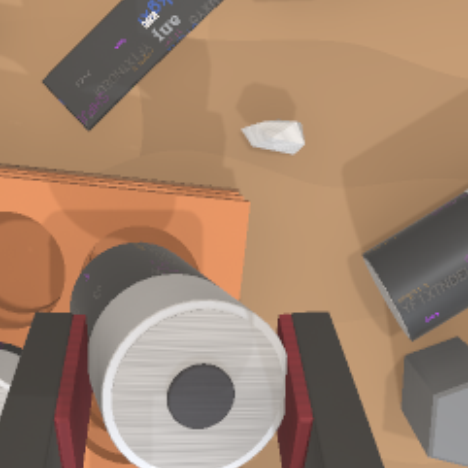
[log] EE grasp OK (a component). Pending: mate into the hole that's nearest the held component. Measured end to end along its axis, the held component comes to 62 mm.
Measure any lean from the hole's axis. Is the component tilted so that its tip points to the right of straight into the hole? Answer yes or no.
no
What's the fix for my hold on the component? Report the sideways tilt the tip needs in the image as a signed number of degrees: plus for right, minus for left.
13.1°
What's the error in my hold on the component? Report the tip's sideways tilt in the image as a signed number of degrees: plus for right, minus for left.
-13.1°
